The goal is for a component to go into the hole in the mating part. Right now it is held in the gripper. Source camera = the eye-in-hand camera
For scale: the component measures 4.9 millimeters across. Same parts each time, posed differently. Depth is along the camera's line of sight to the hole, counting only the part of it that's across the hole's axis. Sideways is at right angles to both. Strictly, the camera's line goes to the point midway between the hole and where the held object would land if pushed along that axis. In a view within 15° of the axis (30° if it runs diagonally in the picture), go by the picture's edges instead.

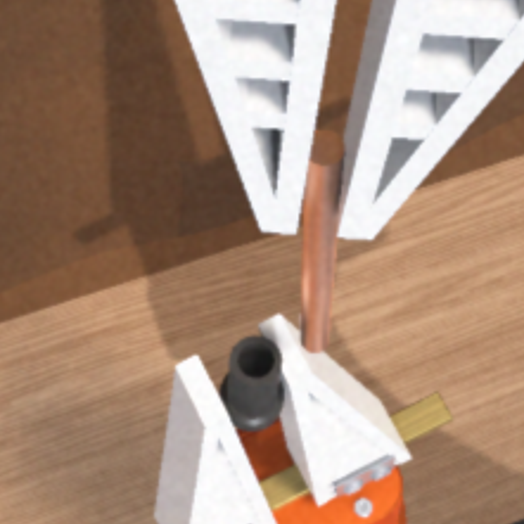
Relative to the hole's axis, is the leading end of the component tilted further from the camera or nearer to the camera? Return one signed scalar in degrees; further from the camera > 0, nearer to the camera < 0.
0.1
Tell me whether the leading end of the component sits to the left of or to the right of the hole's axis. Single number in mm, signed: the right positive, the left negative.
9
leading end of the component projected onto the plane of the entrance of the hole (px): (308, 363)
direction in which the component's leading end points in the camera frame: [0.05, 0.38, 0.92]

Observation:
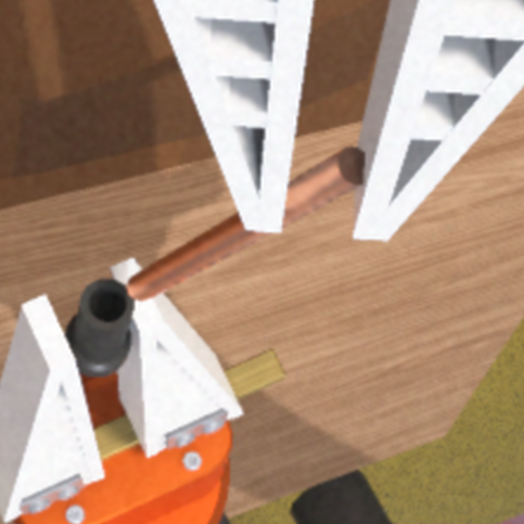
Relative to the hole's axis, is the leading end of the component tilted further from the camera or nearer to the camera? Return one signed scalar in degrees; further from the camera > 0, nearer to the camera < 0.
0.9
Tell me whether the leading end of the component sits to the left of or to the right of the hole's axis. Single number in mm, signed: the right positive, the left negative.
4
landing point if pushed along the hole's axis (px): (134, 305)
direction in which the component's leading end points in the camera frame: [-0.46, 0.21, 0.86]

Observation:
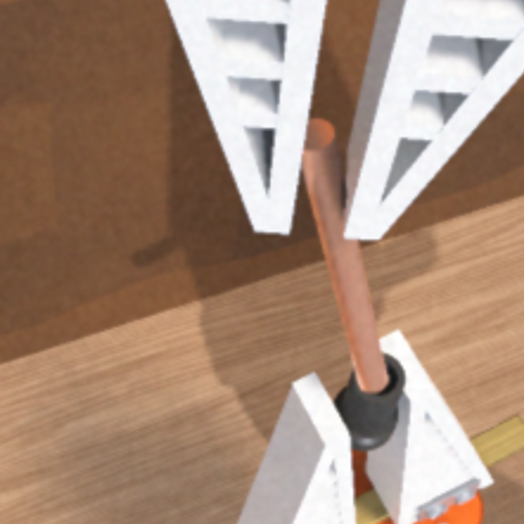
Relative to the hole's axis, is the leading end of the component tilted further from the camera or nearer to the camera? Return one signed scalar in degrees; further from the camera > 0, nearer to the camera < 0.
-2.3
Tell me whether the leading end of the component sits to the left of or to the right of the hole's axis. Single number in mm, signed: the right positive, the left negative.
-1
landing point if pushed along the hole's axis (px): (365, 398)
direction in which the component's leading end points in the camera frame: [0.21, 0.50, 0.84]

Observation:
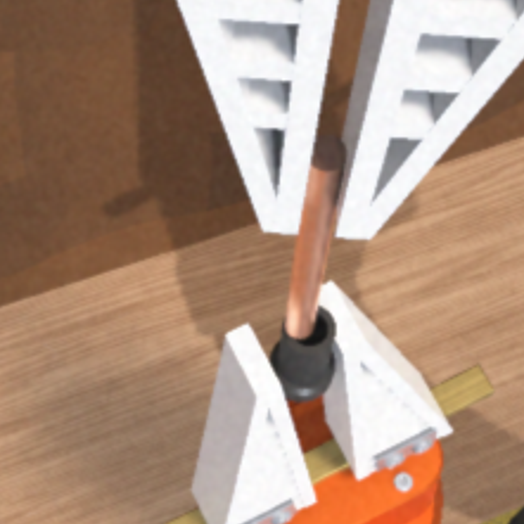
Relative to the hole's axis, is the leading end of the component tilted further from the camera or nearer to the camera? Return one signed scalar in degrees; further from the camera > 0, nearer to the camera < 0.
1.6
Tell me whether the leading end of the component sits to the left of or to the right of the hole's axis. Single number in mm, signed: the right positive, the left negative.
-2
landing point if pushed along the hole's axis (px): (297, 334)
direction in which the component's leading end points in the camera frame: [0.01, 0.33, 0.94]

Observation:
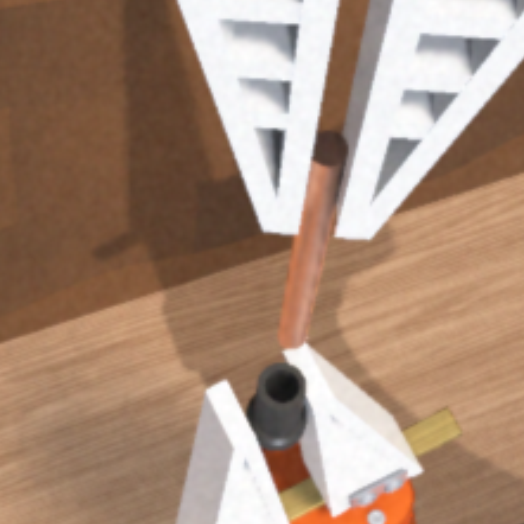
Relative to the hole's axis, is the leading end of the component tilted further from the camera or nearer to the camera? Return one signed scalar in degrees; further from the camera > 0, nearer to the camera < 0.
0.0
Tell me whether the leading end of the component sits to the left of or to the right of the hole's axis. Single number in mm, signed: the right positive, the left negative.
0
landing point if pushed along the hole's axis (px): (282, 386)
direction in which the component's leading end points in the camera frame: [-0.02, 0.37, 0.93]

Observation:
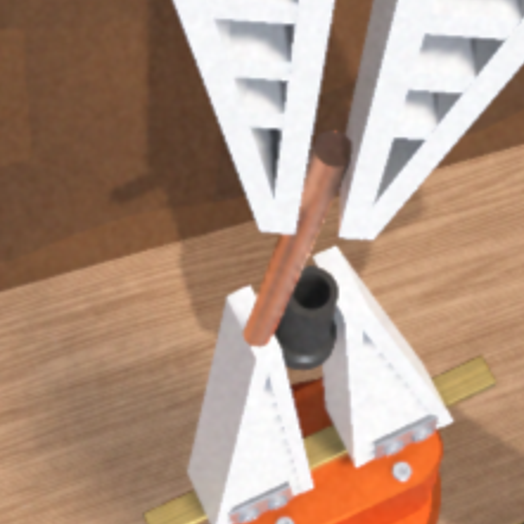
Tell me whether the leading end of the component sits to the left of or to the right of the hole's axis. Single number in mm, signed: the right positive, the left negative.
-8
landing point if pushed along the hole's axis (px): (257, 334)
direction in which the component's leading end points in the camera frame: [-0.12, 0.36, 0.92]

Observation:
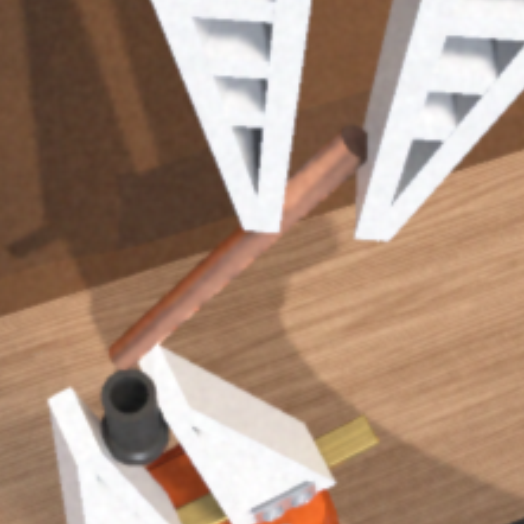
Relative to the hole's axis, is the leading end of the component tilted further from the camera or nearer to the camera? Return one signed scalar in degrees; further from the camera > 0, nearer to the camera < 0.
-1.7
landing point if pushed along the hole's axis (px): (126, 377)
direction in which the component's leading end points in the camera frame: [-0.51, 0.43, 0.75]

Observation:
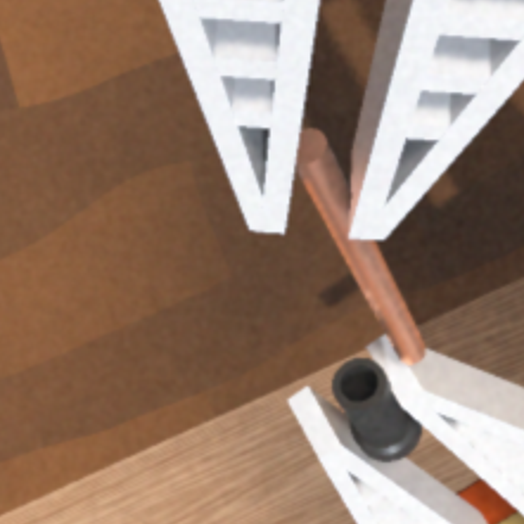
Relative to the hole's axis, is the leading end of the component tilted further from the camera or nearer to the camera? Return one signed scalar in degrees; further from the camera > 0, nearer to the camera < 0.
0.0
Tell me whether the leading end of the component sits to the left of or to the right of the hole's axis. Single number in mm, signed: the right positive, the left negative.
10
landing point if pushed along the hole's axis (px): (414, 357)
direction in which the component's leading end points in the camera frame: [0.32, 0.41, 0.85]
